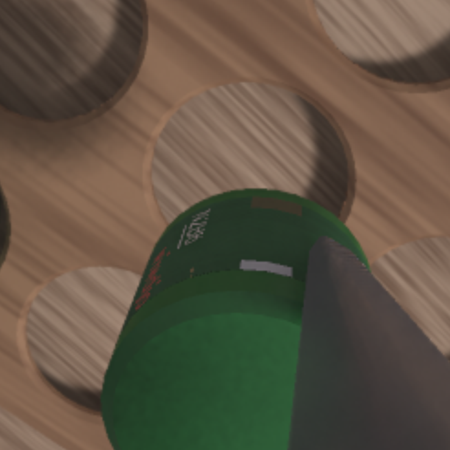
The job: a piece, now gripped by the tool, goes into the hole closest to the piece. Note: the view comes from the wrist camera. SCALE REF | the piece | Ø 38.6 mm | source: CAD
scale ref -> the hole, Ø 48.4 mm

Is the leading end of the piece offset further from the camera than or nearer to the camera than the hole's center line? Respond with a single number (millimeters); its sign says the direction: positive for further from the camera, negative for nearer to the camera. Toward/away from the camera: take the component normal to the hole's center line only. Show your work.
Leading end at (259, 290), hole at (248, 181)
Gap along the axis ≈ 65.2 mm
Pushed straight in, it lands at (274, 163)
Its miss has a component of 22.6 px nearer to the camera
Scale that way ≈ 3.92 px/mm
Offset = 22.6 / 3.92 = 5.8 mm
Answer: -5.8
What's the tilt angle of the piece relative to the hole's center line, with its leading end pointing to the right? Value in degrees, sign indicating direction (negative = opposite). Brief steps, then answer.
Leading end at (259, 290)
30 mm back along its center line: (247, 389)
If it were straight, that would be at (247, 389)
The difference has a component of 0.0 px to the right
At about 7.18 px/mm, that's 0.0 / 7.18 = 0.0 mm
Its rear end leans asin(0.0 / 30) = 0° that way
Answer: 0
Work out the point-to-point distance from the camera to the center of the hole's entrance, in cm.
21.0 cm
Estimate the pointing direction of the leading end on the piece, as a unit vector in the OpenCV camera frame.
[0.02, -0.42, 0.91]
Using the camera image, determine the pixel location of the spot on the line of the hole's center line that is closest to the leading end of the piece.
(222, 314)
